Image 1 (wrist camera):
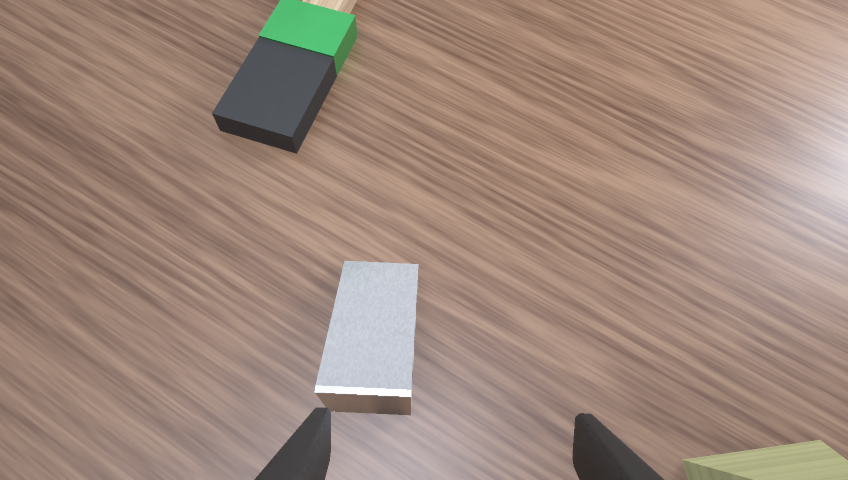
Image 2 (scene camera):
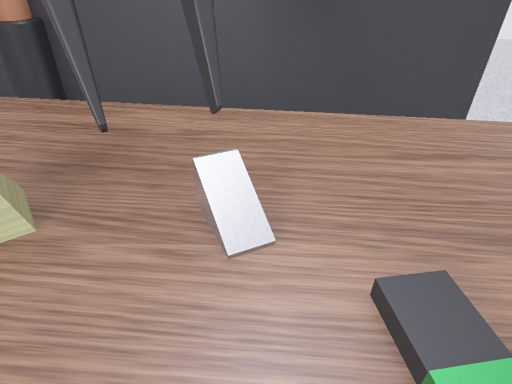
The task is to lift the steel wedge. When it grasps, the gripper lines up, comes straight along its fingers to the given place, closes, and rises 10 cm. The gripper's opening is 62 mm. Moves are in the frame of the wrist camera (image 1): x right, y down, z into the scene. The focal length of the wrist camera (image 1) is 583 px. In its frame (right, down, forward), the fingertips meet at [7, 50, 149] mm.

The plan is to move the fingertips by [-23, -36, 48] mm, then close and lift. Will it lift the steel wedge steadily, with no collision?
No.

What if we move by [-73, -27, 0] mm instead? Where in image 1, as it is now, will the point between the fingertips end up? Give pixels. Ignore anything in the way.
[168, 330]

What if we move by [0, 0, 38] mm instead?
[446, 395]

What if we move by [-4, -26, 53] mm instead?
[433, 309]

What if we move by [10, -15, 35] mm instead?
[478, 350]

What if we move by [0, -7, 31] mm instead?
[447, 380]

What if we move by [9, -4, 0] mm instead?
[486, 418]
